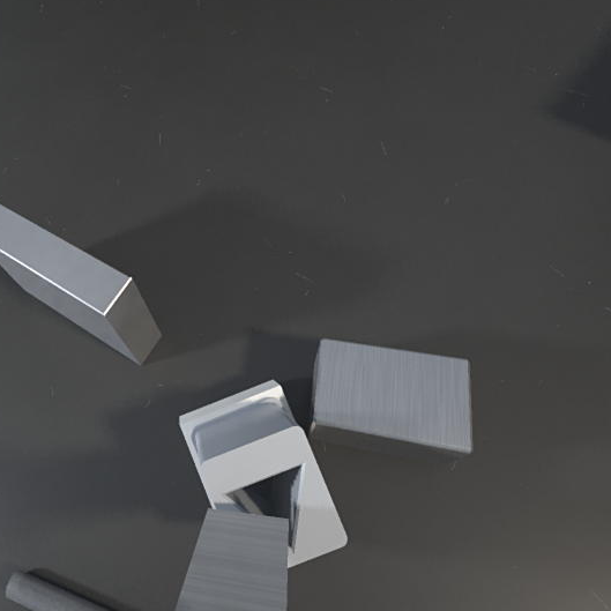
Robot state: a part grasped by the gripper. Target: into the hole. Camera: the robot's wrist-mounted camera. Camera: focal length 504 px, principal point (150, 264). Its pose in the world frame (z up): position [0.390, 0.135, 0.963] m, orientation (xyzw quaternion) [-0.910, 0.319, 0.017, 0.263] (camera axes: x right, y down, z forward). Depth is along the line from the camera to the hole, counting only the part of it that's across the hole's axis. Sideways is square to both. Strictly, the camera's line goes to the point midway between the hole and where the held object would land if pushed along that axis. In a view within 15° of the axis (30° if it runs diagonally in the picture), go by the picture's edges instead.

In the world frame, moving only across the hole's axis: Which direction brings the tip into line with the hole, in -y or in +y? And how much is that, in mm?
0.9 mm -y
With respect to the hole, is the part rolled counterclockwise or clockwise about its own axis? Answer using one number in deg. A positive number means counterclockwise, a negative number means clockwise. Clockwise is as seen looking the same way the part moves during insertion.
-22
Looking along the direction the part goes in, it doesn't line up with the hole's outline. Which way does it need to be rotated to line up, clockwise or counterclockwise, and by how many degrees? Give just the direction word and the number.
counterclockwise 22
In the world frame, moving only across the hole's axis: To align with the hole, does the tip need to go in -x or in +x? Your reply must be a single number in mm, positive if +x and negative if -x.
14.0
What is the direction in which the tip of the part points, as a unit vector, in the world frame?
[0.38, 0.34, -0.86]
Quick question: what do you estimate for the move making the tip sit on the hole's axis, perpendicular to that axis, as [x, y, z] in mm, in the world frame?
[14.0, -0.9, 1.6]
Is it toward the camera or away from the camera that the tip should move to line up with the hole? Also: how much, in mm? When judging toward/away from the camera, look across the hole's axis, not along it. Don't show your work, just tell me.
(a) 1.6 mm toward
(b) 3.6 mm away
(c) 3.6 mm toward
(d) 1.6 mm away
c
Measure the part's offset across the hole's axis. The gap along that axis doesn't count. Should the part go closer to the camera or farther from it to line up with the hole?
Closer
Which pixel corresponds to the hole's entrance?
(273, 503)
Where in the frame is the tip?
(247, 535)
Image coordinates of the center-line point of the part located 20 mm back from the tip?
(242, 569)
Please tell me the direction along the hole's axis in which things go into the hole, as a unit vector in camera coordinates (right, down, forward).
[0.04, 0.07, 1.00]
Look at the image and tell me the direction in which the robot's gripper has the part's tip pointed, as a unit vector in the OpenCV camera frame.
[0.28, -0.05, 0.96]
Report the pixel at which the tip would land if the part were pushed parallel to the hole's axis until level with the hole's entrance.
(244, 525)
